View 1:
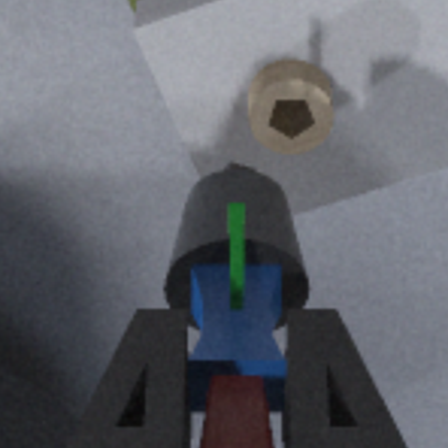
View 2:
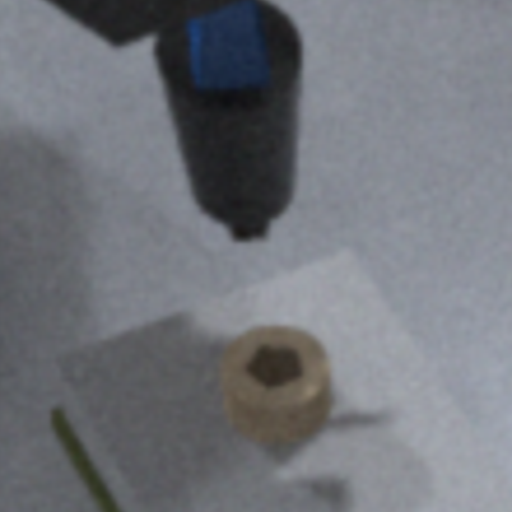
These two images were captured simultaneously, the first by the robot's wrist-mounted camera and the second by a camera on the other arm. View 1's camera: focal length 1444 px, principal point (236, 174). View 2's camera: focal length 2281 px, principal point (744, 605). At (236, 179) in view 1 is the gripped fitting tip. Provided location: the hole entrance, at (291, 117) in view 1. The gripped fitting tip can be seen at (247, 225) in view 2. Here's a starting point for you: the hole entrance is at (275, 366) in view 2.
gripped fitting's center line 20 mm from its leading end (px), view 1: (236, 299)
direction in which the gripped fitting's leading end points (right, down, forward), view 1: [0.00, -0.52, 0.85]
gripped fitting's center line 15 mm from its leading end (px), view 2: (232, 86)
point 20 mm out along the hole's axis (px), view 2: (261, 196)
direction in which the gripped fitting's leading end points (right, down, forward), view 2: [-0.10, 0.56, 0.82]
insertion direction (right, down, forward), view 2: [-0.12, 0.56, 0.82]
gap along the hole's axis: 11 mm
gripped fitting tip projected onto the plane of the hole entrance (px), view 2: (255, 314)
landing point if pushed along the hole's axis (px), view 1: (236, 126)
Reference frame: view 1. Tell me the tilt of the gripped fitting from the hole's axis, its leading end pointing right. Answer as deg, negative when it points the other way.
0
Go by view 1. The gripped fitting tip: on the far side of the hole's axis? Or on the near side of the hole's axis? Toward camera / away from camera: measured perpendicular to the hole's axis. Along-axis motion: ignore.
far side
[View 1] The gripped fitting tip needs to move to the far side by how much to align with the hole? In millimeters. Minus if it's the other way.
-1
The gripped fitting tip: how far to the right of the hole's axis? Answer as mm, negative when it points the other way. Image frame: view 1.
-6
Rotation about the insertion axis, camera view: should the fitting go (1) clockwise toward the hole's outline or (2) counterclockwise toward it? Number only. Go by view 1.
2
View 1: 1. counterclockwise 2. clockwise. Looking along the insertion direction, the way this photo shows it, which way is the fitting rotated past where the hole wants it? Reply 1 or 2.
2
